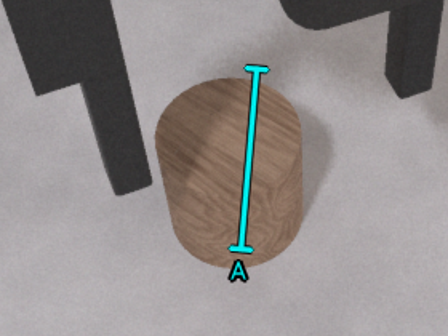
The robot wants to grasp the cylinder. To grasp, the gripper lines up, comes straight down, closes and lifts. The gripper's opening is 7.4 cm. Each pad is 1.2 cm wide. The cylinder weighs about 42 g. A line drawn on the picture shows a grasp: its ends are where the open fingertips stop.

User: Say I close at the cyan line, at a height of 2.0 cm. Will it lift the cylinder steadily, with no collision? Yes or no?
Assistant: Yes
